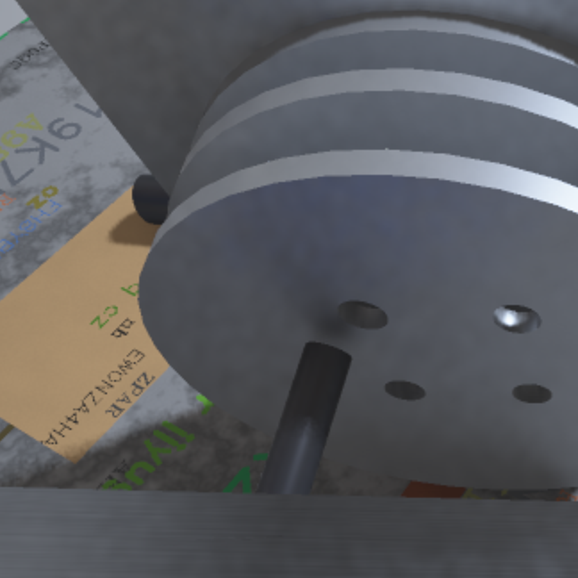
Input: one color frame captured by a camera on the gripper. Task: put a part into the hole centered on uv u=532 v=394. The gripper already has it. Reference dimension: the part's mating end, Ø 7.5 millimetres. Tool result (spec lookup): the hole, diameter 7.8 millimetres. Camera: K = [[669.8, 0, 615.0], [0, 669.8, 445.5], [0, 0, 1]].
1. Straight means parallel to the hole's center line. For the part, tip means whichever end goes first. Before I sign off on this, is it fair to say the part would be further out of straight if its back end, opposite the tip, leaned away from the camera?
Yes
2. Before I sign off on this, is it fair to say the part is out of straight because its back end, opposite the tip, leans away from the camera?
Yes
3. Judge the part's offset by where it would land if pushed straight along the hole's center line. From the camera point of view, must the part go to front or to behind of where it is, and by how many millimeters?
To behind, 8 mm
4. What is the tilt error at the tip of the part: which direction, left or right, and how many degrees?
Right, 6°
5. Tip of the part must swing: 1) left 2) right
1
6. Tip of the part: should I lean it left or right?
Left.
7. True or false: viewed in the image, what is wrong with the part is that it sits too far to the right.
False
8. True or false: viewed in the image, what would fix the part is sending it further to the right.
True
